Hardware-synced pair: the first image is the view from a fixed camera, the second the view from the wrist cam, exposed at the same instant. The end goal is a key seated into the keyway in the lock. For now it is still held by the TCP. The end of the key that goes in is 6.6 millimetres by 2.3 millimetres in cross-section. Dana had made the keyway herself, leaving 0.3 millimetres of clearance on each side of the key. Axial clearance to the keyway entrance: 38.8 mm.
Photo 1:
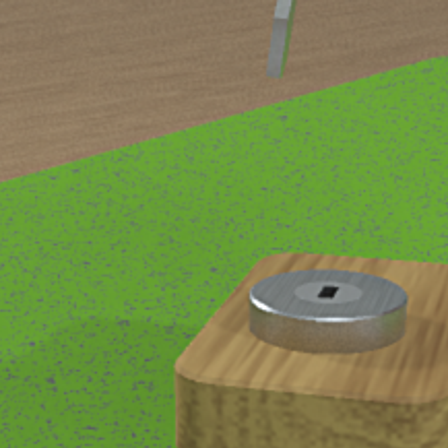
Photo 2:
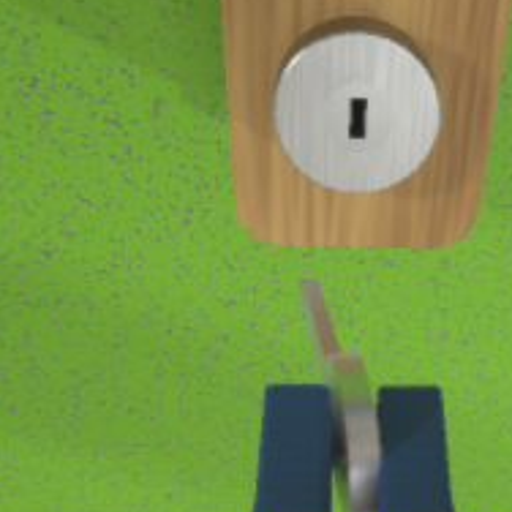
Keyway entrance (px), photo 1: [328, 292]
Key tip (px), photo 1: [273, 77]
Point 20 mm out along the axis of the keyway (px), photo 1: [333, 183]
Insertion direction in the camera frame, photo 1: [0.00, 0.89, 0.46]
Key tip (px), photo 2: [307, 289]
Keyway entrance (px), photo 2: [357, 118]
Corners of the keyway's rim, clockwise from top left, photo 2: [350, 97], [367, 98], [365, 138], [348, 138]
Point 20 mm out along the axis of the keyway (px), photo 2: [364, 176]
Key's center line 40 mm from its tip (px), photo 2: [352, 440]
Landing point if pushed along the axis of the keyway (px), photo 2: [304, 162]
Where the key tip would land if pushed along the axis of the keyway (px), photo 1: [269, 302]
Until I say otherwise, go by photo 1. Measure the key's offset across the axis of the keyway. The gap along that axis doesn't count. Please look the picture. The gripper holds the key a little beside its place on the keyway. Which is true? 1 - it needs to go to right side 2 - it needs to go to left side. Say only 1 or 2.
1
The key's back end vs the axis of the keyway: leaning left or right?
Right
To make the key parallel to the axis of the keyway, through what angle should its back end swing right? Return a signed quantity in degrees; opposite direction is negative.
-8.3
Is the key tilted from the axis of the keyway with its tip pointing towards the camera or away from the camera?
Towards
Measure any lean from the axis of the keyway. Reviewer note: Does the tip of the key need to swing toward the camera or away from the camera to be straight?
The tip needs to swing 8.8° away from the camera.
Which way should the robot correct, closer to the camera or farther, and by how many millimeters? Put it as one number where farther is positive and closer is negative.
+6.6 mm
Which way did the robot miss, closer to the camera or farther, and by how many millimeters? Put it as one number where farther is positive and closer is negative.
-6.6 mm
